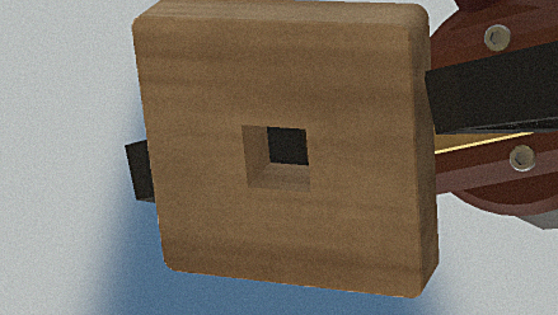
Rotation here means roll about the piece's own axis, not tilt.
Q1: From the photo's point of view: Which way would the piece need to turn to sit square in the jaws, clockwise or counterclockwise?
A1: Counterclockwise
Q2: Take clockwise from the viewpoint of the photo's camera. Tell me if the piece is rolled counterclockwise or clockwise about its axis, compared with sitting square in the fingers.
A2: Clockwise
